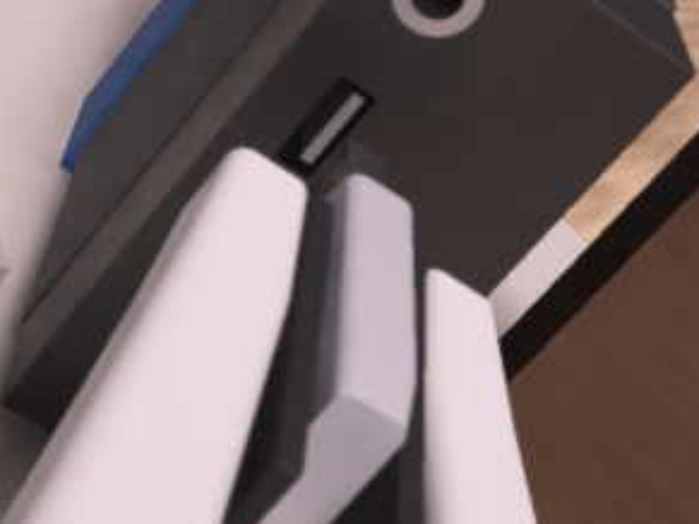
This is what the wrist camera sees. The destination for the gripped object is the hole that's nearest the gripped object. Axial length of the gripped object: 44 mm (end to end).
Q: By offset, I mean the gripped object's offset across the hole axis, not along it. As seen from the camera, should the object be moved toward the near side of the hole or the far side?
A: near
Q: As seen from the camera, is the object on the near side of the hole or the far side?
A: far
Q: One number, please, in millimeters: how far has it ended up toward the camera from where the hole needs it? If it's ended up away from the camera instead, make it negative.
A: -2 mm
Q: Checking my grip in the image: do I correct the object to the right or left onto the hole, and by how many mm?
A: Left, 1 mm
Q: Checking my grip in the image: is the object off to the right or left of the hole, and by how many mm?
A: Right, 1 mm
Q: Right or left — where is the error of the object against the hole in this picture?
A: Right
